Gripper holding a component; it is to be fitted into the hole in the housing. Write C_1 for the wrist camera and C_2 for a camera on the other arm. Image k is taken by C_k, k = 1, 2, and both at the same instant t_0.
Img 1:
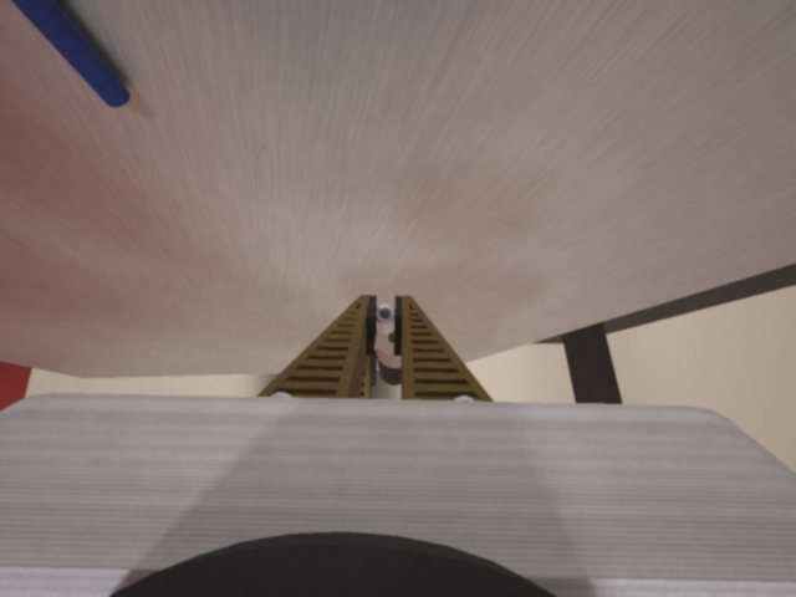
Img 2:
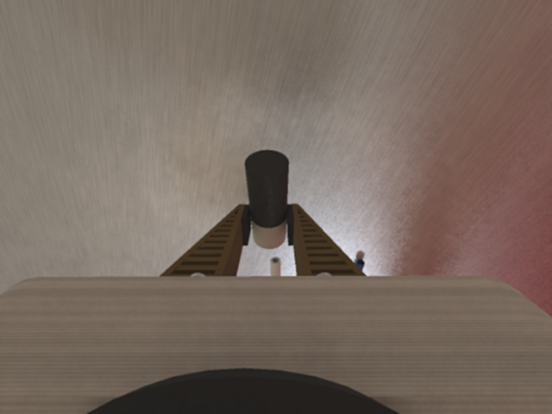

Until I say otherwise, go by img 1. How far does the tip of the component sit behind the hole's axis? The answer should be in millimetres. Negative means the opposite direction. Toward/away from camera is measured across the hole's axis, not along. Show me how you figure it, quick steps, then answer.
Img 1: tip at [387, 326], hole at [394, 336]
Img 2: tip at [275, 260], hole at [269, 235]
Let g be the gap along the axis, d the offset away from img 1's camera, and s the offset to the right in img 1
s ≈ -3.5 mm
In img 1 it looks 4.4 mm out along the axis: 0.38 g + 0.92 d + 0.02 s = 4.4
In img 2 it looks 16.2 mm out along the axis: 0.6 g - 0.79 d - 0.07 s = 16.2
Solving: g = 21.4 mm, d = -4.0 mm
Answer: -4.0

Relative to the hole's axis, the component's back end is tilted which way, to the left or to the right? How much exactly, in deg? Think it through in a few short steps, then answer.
Tip at [387, 326]
20 mm back along its center line: [385, 317]
If it were straight, that would be at [386, 304]
The difference has a component of 0.6 px to the left
At about 2.65 px/mm, that's 0.6 / 2.65 = 0.2 mm
Its back end leans asin(0.2 / 20) = 1° that way, so its tip points to the right
Answer: 1° left

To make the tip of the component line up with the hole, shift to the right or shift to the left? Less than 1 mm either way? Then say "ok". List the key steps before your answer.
Tip at [387, 326], hole at [394, 336]
Gap along the axis ≈ 21.2 mm
Pushed straight in, it lands at [387, 344]
Its miss has a component of 7.3 px to the left
Scale that way ≈ 2.07 px/mm
Offset = 7.3 / 2.07 = 3.5 mm
Answer: Right

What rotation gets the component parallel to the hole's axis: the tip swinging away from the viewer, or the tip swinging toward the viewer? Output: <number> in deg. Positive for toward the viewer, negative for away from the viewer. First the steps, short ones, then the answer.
Tip at [387, 326]
20 mm back along its center line: [385, 317]
If it were straight, that would be at [386, 304]
The difference has a component of 12.3 px toward the viewer
At about 2.37 px/mm, that's 12.3 / 2.37 = 5.2 mm
Its back end leans asin(5.2 / 20) = 15° that way, so its tip points away from the viewer
Answer: 15

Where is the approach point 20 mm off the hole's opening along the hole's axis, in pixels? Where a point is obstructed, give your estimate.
[395, 318]

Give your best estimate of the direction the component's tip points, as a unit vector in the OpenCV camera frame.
[-0.01, 0.24, 0.97]

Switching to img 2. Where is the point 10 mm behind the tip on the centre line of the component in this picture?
[275, 271]

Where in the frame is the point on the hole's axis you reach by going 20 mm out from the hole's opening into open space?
[270, 253]

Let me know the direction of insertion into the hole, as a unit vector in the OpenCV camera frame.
[0.00, -0.69, -0.72]

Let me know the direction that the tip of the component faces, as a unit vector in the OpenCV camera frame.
[-0.01, -0.85, -0.52]

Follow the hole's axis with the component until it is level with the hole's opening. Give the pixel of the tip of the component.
[275, 240]
